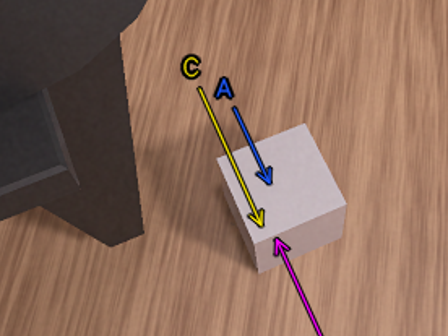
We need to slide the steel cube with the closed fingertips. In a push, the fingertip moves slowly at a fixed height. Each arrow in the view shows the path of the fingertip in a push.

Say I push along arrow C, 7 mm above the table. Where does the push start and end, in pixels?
From [199, 88] to [261, 225]

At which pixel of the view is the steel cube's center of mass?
[281, 199]

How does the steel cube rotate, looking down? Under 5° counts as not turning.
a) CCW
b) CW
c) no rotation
a
